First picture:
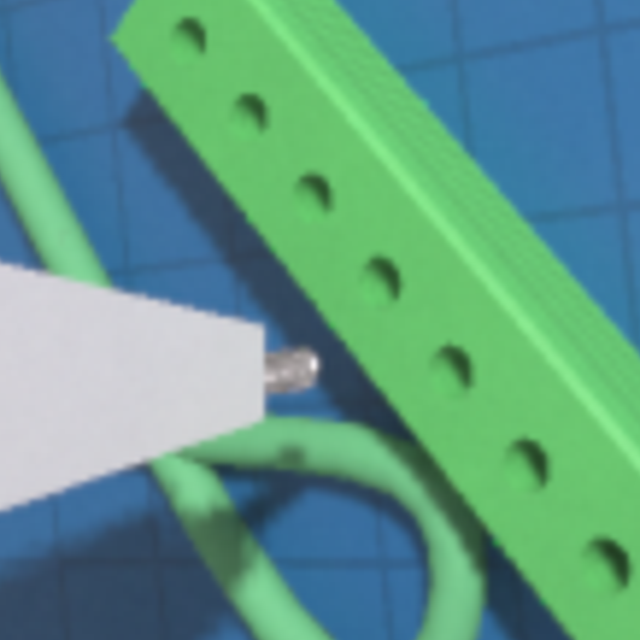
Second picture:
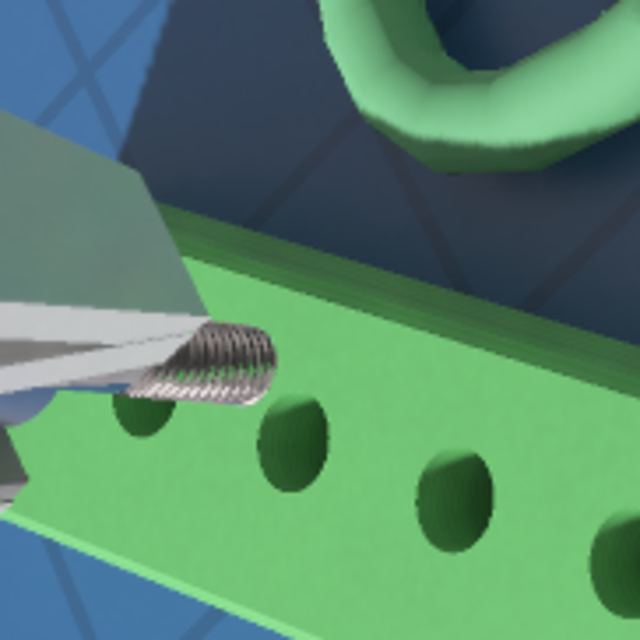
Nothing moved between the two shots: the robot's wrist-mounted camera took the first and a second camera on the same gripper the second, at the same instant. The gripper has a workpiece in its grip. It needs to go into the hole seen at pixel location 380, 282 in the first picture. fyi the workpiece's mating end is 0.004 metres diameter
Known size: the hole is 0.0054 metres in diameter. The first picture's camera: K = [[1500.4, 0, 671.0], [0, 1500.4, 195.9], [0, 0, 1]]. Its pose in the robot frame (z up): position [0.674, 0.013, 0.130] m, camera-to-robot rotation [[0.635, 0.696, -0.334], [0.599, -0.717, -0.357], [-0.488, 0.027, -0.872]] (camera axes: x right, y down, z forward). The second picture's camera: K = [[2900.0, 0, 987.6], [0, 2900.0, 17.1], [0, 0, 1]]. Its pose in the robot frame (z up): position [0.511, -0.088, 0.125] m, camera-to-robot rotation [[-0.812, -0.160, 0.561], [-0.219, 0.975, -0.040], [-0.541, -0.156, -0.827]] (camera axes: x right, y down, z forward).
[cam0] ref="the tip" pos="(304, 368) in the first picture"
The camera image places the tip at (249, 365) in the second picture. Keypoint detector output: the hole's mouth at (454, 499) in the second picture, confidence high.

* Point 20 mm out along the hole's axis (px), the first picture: (231, 300)
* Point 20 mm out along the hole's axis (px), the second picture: (148, 491)
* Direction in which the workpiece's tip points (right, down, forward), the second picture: [0.48, 0.17, 0.86]
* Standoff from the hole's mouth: 11 mm
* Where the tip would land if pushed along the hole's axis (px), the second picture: (408, 377)
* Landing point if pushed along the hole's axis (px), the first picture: (381, 354)
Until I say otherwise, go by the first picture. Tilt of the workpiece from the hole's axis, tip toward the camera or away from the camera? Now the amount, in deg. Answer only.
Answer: Toward, 3°
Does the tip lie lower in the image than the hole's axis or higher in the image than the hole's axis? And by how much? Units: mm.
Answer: Lower, 7 mm
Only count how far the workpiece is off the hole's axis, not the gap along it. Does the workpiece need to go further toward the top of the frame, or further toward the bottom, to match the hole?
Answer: Further toward the top
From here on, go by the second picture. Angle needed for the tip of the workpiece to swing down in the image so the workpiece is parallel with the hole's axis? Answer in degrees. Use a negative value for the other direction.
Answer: -1
